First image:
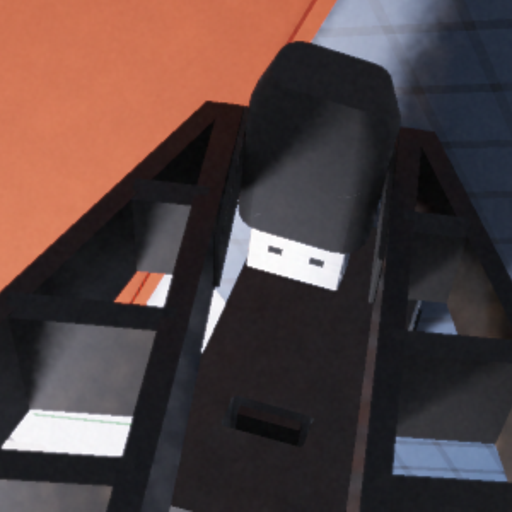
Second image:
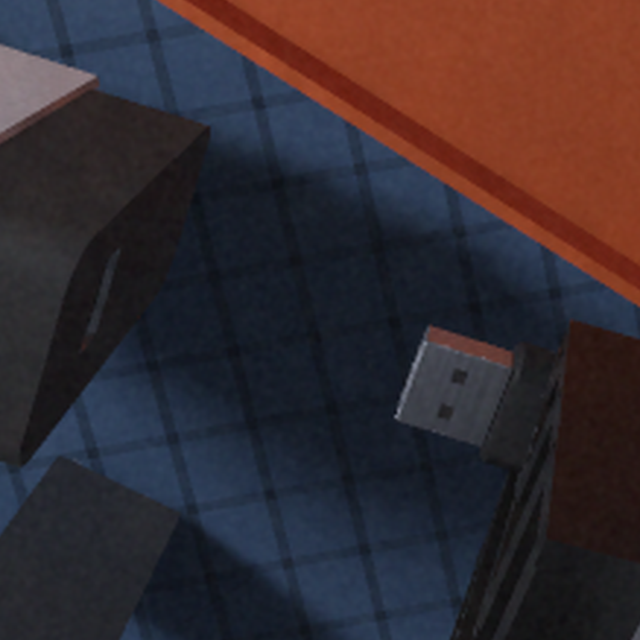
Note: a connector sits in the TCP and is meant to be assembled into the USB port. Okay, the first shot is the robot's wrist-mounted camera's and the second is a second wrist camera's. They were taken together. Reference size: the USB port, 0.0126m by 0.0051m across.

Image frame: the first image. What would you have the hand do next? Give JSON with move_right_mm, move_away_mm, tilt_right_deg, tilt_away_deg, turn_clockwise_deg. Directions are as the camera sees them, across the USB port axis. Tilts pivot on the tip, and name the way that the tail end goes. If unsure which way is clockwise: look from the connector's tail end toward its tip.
{"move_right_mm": -0.9, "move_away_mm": -4.5, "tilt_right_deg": -1, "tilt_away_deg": 0, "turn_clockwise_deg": 1}
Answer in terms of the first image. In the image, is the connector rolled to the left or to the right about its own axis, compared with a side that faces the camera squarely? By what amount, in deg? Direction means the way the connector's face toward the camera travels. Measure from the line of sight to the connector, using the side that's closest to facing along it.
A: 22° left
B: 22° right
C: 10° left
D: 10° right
C
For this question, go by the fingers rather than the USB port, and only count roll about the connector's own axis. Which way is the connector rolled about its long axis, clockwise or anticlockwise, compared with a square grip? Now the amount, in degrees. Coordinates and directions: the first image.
11° clockwise
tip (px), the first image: x=297, y=264
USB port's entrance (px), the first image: x=267, y=421
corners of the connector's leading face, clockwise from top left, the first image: x=258, y=237, x=347, y=263, x=337, y=291, x=245, y=265
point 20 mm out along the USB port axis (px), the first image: x=276, y=361
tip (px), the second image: x=411, y=372
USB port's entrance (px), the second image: x=100, y=300
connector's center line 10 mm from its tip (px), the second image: x=484, y=395
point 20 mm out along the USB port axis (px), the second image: x=260, y=347
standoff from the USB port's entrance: 39.1 mm
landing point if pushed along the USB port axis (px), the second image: x=114, y=283
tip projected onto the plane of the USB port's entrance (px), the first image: x=278, y=393
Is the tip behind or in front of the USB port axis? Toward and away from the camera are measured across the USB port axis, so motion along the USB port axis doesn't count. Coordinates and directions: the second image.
behind
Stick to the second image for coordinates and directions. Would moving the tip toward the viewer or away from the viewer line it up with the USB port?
toward
